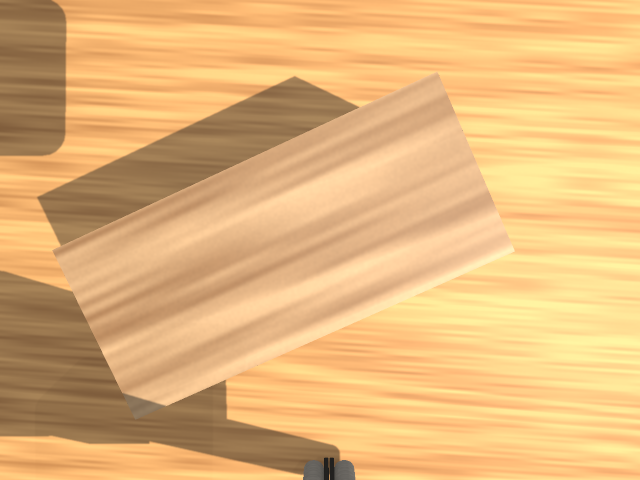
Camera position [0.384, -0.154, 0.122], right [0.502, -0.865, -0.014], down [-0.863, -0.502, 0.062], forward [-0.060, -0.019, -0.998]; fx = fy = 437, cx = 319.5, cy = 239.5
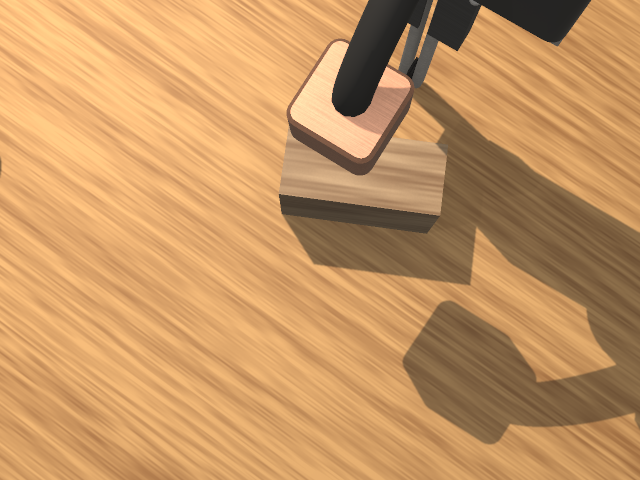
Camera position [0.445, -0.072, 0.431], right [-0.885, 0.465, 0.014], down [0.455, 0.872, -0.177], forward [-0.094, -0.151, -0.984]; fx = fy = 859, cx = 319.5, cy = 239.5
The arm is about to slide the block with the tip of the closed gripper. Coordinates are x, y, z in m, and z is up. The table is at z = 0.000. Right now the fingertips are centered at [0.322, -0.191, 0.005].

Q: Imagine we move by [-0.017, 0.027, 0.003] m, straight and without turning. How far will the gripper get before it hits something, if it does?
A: All the way
